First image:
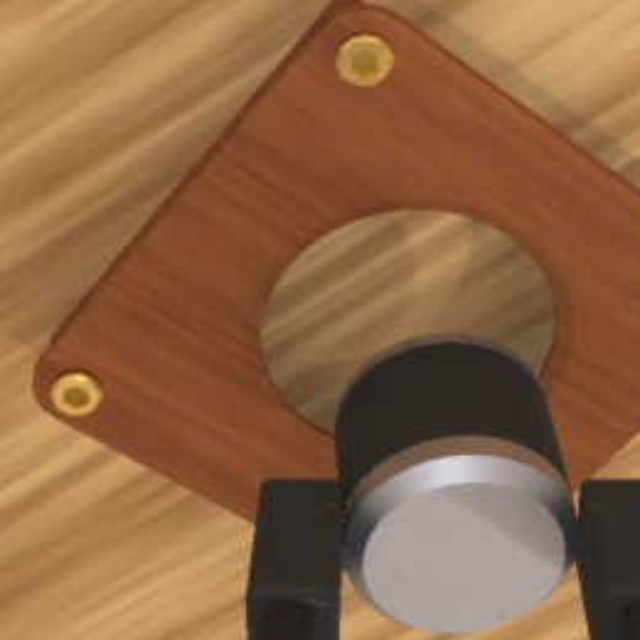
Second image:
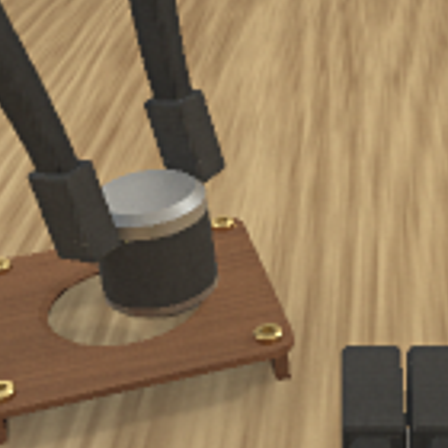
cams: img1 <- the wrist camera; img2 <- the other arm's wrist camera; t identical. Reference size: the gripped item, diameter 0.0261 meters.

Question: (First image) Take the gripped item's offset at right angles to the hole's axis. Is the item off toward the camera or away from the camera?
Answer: away from the camera

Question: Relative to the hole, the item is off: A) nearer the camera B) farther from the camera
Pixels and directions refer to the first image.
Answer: B

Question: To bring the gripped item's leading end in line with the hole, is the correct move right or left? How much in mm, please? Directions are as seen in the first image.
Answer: Left, 2 mm

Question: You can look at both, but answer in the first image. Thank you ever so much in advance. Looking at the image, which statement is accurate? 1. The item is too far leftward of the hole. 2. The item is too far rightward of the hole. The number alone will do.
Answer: 2

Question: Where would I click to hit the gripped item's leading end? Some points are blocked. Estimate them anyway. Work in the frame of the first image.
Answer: (439, 410)

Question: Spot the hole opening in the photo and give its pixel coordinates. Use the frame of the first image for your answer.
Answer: (410, 341)

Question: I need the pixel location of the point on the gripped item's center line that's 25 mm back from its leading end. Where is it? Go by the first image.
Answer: (463, 553)

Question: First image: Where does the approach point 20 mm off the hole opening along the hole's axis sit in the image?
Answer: (428, 448)

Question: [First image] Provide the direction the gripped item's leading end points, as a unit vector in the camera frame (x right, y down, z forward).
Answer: [-0.08, -0.52, 0.85]

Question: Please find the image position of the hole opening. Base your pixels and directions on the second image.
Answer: (125, 298)

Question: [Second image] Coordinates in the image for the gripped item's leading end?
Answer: (163, 292)

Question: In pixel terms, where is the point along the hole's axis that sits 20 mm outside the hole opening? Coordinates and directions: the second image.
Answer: (112, 222)

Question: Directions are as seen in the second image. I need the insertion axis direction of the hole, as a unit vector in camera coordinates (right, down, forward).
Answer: [0.07, 0.91, 0.42]

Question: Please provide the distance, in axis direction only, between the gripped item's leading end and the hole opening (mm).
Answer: 2 mm

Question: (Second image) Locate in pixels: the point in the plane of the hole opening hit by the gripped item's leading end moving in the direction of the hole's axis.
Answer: (164, 301)

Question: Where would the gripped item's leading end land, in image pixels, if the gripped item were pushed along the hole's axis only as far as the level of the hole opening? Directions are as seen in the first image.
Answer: (437, 399)

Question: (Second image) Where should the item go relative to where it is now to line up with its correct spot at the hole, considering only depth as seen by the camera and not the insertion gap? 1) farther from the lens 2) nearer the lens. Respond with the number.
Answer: 1

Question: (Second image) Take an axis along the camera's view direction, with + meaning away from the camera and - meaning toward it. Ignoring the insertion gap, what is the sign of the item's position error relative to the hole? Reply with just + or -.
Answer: -
